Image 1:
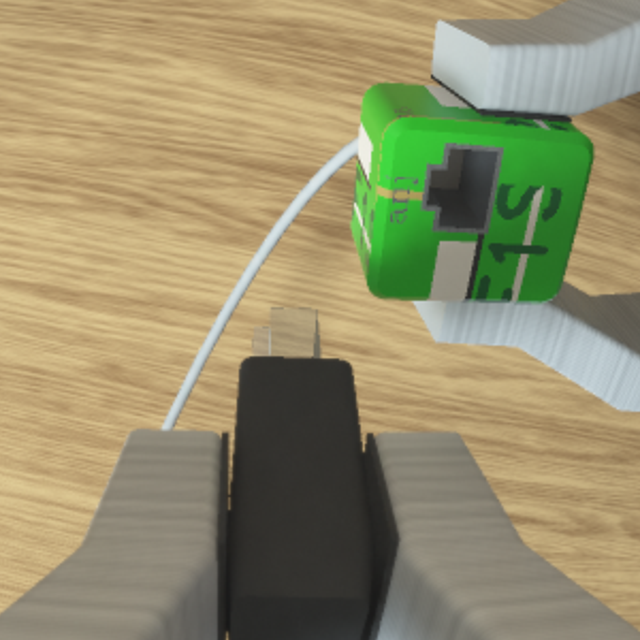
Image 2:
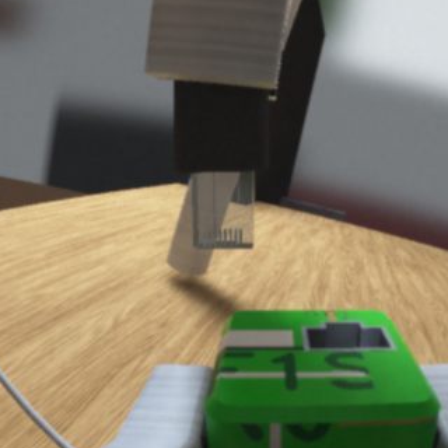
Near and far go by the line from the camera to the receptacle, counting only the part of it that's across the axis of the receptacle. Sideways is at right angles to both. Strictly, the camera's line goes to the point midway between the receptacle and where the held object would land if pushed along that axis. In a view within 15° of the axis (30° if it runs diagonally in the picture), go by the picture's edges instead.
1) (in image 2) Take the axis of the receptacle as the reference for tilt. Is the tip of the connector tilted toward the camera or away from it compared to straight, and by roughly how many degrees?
Toward the camera, 2°
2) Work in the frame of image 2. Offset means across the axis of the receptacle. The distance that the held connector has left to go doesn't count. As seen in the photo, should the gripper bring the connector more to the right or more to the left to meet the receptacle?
It should bring it more to the right.
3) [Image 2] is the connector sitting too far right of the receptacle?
no
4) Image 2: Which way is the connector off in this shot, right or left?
It's off to the left.
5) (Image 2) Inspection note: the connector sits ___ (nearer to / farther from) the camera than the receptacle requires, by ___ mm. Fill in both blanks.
Farther from, 24.8 mm
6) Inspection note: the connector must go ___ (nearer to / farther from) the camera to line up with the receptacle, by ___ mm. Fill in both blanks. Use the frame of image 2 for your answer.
Nearer to, 24.8 mm
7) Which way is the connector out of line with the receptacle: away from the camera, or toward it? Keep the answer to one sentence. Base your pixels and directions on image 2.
It is out of line away from the camera.
